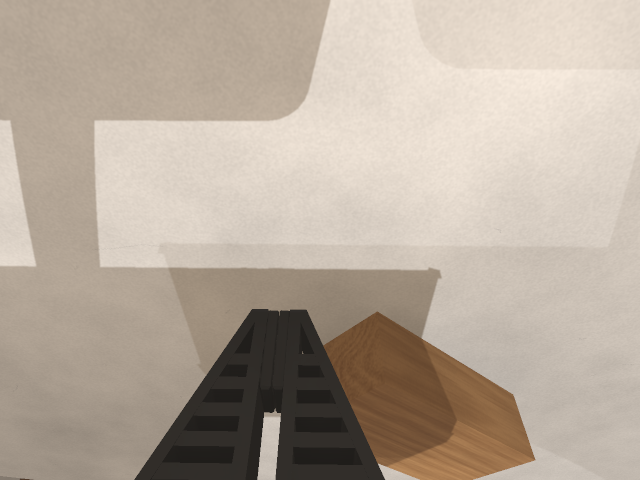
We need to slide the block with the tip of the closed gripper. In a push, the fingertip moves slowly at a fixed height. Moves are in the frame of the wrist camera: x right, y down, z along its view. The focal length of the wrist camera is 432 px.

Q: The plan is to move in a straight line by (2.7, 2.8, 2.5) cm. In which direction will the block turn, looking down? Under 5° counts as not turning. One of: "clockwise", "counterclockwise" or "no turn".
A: no turn
